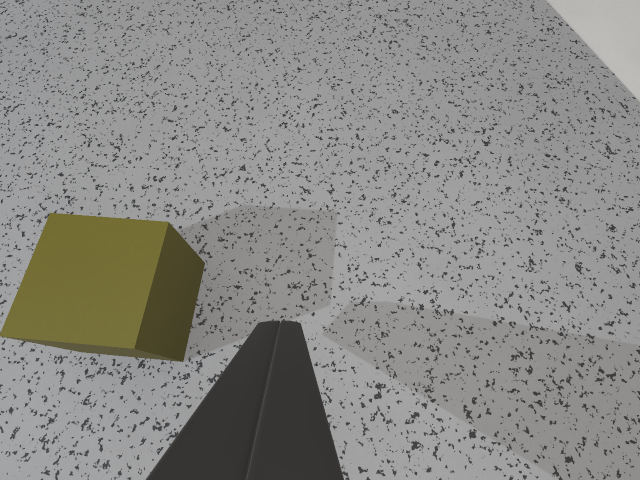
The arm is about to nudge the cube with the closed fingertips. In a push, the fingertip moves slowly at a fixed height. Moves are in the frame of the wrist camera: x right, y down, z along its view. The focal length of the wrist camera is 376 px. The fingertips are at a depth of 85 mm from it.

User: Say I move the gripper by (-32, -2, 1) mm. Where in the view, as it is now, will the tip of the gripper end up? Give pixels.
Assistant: (142, 320)

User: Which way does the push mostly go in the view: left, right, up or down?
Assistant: left

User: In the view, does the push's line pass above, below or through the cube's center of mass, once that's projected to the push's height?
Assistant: Below it

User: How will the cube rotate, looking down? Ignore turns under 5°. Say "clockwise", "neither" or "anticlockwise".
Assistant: clockwise

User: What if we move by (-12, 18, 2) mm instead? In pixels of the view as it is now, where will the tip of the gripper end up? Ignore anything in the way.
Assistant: (231, 406)
